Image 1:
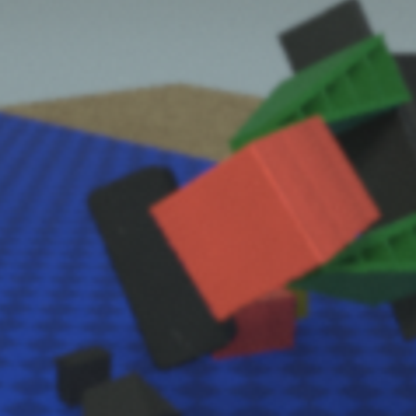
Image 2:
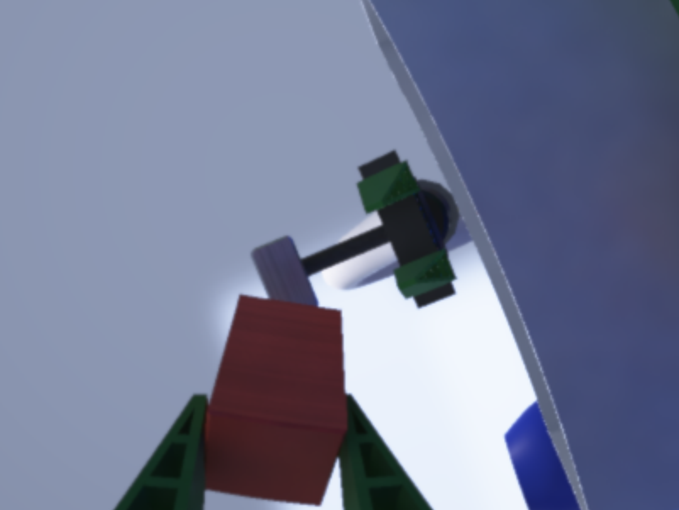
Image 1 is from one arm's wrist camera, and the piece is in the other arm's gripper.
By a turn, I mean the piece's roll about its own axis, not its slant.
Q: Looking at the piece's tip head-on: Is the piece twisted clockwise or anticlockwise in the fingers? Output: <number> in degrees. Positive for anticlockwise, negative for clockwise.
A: 7
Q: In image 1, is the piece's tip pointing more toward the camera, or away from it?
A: toward
